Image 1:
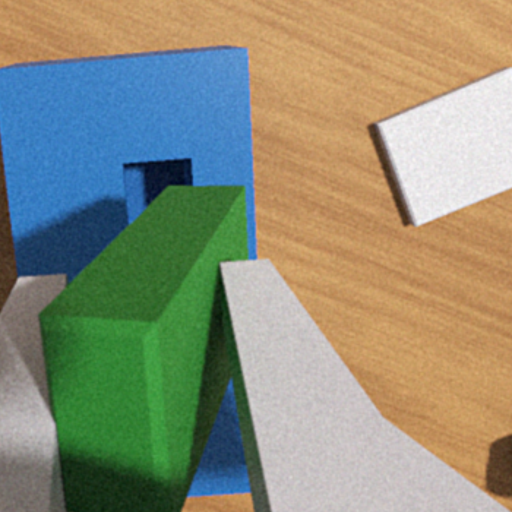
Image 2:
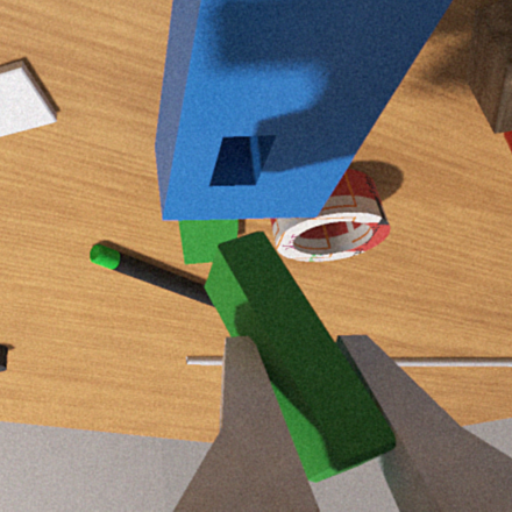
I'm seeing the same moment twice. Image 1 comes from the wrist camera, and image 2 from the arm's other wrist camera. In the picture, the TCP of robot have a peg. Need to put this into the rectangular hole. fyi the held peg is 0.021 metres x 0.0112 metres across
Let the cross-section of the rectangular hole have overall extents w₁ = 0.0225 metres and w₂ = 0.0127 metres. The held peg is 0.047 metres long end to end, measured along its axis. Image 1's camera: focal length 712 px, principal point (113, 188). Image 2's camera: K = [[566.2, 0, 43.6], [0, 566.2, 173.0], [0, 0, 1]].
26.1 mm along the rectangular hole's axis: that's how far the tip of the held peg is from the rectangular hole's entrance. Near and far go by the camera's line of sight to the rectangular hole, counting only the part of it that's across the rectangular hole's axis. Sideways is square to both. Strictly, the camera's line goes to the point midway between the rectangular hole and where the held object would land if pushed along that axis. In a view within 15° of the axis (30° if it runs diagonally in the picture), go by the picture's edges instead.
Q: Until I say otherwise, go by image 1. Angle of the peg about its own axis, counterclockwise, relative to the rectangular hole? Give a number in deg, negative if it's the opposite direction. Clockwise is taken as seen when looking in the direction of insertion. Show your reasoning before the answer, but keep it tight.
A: Across its leading end, its midline runs from (182, 250) to (242, 252)
Matched to the rectangular hole, that would run from (182, 250) to (242, 252)
So it's rolled about 0°
Answer: 0
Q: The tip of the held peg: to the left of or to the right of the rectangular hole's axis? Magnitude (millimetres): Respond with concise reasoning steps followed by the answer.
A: Leading end at (212, 251), rectangular hole at (161, 219)
Gap along the axis ≈ 26.1 mm
Pushed straight in, it lands at (195, 209)
Its miss has a component of 35.5 px right
Scale that way ≈ 5.4 px/mm
Offset = 35.5 / 5.4 = 6.6 mm
Answer: 6.6 mm right
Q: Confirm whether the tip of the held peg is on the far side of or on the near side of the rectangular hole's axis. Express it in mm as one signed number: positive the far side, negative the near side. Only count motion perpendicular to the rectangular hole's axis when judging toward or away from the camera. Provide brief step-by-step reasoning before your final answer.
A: Image 1: leading end at (212, 251), rectangular hole at (161, 219)
Image 2: leading end at (230, 257), rectangular hole at (240, 162)
Let g be the gap along the axis, d the offset away from image 1's camera, and s the offset to the right in image 1
s ≈ 6.6 mm
In image 1 it looks 6.1 mm out along the axis: 0.26 g + 0.96 d - 0.09 s = 6.1
In image 2 it looks 21.6 mm out along the axis: 0.84 g - 0.55 d - 0.05 s = 21.6
Solving: g = 26.1 mm, d = -0.1 mm
Answer: -0.1
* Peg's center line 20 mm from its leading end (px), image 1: (178, 306)
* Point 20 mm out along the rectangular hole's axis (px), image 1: (167, 252)
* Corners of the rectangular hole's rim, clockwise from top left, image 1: (122, 163), (191, 157), (198, 274), (132, 279)
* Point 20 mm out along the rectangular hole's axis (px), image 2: (254, 230)
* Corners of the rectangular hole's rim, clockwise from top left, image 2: (222, 136), (276, 134), (255, 185), (208, 186)
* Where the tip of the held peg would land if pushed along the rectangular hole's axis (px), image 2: (214, 166)
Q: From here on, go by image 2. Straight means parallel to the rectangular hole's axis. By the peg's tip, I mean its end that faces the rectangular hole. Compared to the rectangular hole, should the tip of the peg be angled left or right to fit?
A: Right.
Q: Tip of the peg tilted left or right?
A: Left
